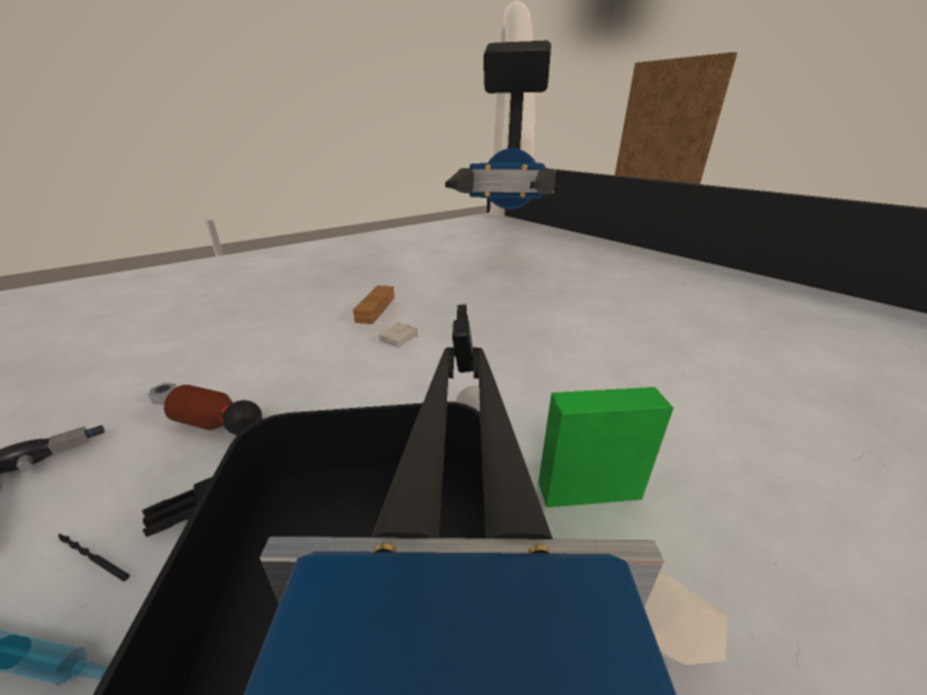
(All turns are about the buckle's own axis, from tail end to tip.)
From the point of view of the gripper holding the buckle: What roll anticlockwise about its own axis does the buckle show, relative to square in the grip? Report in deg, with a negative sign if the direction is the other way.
9
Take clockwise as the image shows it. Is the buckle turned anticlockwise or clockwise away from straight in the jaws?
anticlockwise
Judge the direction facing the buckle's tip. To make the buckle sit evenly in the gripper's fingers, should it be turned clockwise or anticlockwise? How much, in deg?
anticlockwise, 9 deg
